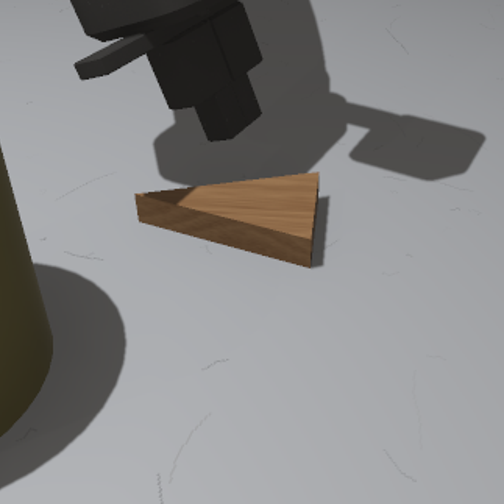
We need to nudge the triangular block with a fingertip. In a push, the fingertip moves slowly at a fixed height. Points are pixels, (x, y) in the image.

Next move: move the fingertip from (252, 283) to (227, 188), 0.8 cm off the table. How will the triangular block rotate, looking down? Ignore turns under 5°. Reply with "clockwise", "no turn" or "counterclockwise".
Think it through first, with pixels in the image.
In the image, it goes mostly up.
The center of mass is at (254, 214).
The push's line passes left of the center of mass.
Pushing up, left of the center of mass, turns it clockwise.
Answer: clockwise
